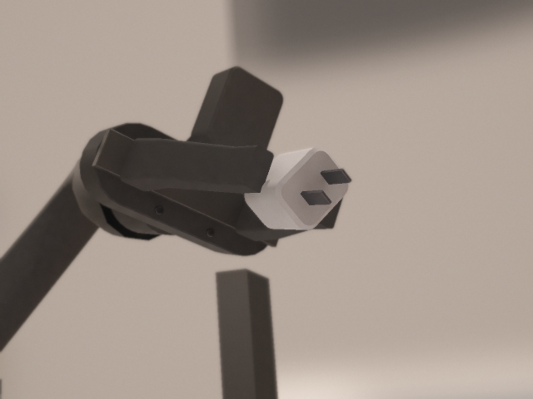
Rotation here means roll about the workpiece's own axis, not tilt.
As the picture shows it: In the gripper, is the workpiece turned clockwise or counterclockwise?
clockwise

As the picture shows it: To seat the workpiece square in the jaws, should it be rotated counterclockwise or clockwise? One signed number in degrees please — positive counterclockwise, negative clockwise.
25
